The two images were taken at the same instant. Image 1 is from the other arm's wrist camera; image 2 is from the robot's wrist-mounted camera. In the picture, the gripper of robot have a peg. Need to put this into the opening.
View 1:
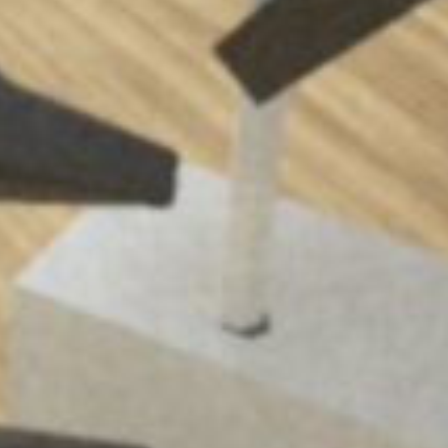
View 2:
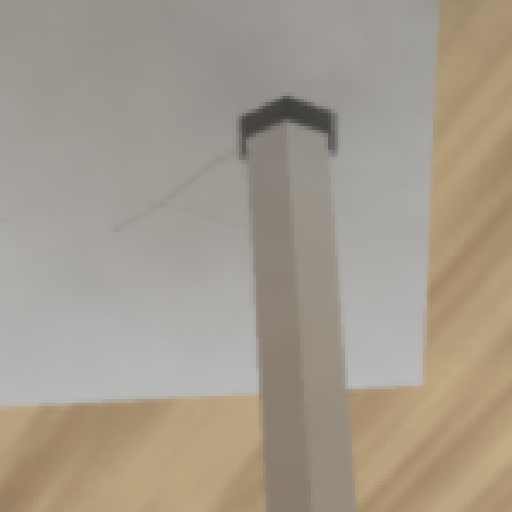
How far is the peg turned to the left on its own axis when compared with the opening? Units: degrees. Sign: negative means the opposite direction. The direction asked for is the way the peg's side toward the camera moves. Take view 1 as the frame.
-1
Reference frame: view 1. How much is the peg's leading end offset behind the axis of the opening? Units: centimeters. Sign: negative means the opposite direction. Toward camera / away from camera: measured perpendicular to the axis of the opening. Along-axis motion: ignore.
0.06
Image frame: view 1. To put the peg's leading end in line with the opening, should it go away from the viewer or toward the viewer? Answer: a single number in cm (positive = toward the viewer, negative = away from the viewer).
0.06
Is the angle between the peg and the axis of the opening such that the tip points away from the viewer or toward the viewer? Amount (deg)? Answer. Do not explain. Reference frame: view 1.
1° toward
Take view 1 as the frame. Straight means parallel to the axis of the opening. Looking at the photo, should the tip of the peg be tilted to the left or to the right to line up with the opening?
To the left.
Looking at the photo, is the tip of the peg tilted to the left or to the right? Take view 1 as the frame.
To the right.
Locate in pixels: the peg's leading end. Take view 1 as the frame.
(238, 314)
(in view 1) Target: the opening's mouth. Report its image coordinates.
(246, 319)
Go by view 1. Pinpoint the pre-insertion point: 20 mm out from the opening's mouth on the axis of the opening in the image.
(263, 221)
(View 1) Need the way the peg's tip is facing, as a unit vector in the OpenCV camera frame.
[-0.05, 0.80, 0.60]
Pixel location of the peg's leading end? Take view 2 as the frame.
(287, 152)
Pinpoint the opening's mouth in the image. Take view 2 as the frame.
(287, 136)
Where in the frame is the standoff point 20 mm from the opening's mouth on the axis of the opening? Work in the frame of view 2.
(299, 319)
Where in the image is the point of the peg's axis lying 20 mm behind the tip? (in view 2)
(300, 340)
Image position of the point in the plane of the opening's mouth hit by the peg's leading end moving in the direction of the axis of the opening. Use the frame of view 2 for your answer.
(287, 149)
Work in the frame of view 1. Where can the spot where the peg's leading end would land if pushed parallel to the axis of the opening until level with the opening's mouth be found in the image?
(237, 316)
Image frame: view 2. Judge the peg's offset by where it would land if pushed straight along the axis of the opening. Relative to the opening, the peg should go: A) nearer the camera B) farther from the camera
A
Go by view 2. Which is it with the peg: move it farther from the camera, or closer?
Move it closer to the camera, 1.6 mm.
